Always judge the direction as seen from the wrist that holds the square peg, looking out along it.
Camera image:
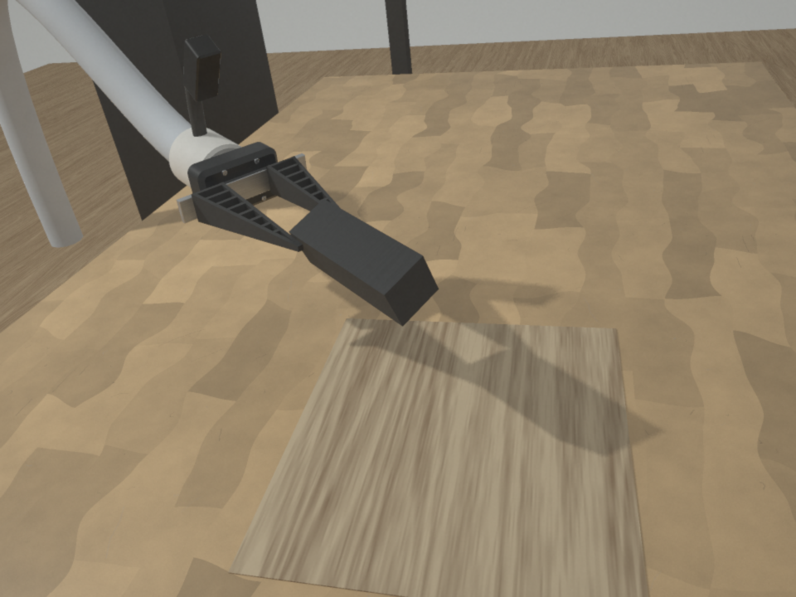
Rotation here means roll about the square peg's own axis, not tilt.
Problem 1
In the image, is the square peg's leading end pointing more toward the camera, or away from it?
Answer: toward
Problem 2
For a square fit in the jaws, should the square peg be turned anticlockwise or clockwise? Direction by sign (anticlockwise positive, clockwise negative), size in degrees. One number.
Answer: 23
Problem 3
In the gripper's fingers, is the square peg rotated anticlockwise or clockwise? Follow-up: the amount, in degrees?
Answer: clockwise, 23 deg
